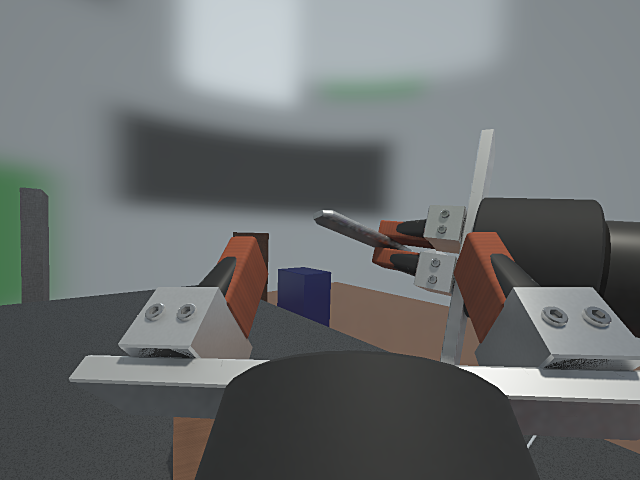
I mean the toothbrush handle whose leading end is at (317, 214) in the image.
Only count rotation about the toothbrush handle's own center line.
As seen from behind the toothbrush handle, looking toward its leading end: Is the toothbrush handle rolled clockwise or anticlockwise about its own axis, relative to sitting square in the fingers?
Clockwise
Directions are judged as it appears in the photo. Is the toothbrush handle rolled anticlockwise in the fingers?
Yes
